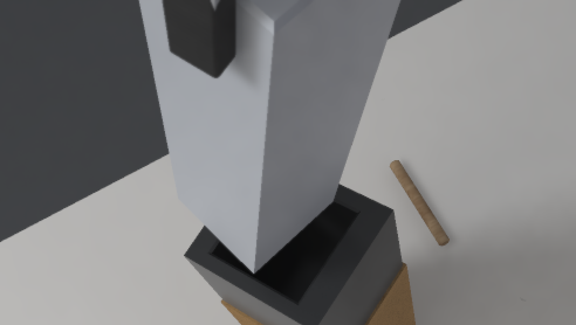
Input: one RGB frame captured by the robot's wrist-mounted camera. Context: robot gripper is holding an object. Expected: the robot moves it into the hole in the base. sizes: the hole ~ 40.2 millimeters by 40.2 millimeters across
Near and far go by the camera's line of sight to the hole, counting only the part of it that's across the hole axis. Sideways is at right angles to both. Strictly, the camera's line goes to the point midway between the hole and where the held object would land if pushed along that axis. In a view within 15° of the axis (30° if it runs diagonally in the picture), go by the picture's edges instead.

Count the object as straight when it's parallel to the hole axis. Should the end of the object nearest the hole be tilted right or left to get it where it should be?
right
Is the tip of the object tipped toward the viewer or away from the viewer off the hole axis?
away
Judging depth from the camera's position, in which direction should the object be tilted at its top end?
Away from the camera's position
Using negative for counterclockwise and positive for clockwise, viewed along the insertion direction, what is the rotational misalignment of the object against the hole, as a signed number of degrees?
+12°
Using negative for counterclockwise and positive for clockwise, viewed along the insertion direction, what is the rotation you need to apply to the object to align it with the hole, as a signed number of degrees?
-12°
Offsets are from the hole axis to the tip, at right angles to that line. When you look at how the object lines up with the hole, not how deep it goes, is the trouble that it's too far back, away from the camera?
Yes
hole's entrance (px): [282, 232]
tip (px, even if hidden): [255, 201]
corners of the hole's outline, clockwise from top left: [268, 168], [357, 211], [297, 302], [210, 252]
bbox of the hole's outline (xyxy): [210, 168, 357, 302]
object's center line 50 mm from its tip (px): [259, 137]
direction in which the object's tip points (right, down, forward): [0.04, 0.27, 0.96]
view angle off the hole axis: 26°
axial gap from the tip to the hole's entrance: 15.5 mm
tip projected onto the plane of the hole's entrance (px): [264, 218]
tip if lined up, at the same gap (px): [273, 215]
